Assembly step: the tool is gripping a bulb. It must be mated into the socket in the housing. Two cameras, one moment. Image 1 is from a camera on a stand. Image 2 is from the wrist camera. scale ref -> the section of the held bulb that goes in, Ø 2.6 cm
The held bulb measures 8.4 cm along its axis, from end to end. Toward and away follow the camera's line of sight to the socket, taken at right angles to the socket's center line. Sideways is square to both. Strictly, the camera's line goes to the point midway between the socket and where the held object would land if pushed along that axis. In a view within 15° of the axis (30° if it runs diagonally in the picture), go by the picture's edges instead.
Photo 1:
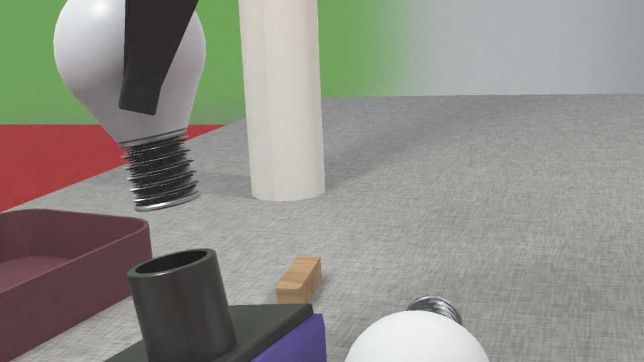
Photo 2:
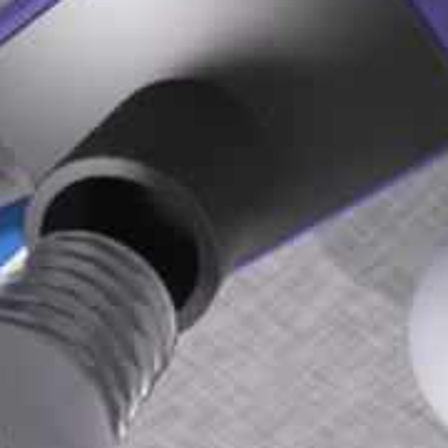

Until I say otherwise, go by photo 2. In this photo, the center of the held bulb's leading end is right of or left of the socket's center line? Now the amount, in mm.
right, 2.2 mm

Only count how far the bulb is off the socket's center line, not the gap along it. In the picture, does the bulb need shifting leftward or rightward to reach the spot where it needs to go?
It needs shifting leftward.

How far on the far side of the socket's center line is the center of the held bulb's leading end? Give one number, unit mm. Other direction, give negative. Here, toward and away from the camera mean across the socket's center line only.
-4.8

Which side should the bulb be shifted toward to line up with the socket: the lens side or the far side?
the far side
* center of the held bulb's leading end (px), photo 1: (168, 203)
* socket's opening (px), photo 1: (171, 261)
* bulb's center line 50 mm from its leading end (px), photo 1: (136, 69)
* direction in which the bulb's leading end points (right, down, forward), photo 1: [0.20, 0.97, 0.14]
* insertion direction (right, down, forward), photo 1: [0.20, 0.97, 0.14]
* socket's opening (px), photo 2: (117, 253)
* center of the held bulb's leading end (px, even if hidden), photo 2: (92, 309)
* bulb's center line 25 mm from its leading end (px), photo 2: (13, 411)
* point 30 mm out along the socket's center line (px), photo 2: (36, 355)
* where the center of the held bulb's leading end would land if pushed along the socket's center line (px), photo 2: (144, 241)
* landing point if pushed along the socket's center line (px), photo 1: (181, 257)
